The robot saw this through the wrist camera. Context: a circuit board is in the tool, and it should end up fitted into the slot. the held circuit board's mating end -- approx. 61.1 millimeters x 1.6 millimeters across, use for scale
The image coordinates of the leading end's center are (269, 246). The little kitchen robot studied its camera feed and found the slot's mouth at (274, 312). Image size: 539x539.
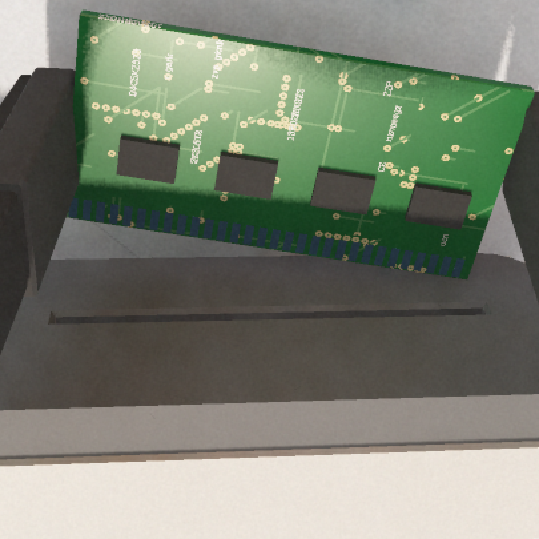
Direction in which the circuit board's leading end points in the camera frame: [-0.17, 0.84, 0.51]
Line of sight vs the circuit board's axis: 51 degrees
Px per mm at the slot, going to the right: 7.0
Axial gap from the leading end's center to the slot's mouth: 0.0045 m
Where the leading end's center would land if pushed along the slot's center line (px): (268, 272)
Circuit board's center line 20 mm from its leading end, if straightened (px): (273, 125)
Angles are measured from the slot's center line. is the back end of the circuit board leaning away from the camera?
no
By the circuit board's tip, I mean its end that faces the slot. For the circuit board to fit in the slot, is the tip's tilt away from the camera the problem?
Yes
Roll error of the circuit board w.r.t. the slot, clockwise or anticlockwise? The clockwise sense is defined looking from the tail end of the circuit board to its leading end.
Clockwise
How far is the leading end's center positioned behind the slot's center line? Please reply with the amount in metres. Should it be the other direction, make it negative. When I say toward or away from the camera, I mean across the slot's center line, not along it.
0.0105
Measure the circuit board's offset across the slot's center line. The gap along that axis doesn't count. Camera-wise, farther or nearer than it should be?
Farther
